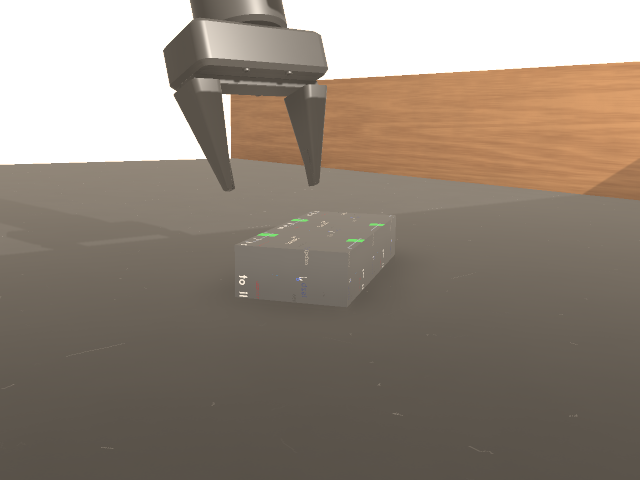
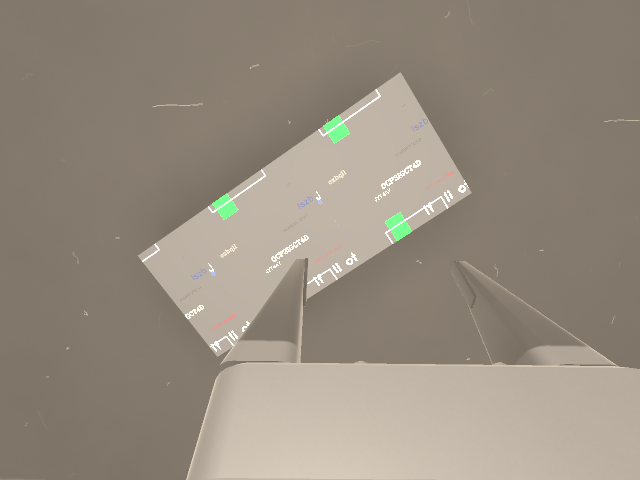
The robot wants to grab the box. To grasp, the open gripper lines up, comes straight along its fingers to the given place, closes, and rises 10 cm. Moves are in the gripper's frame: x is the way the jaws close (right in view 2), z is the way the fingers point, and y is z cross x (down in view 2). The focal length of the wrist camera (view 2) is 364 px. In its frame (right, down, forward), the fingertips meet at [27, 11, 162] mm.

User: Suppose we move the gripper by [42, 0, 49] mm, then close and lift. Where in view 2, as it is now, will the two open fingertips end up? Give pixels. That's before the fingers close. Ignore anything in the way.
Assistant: [385, 215] and [498, 217]

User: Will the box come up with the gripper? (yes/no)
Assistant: no

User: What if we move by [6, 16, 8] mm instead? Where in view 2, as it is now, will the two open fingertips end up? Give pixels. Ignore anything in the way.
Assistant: [321, 281] and [453, 283]
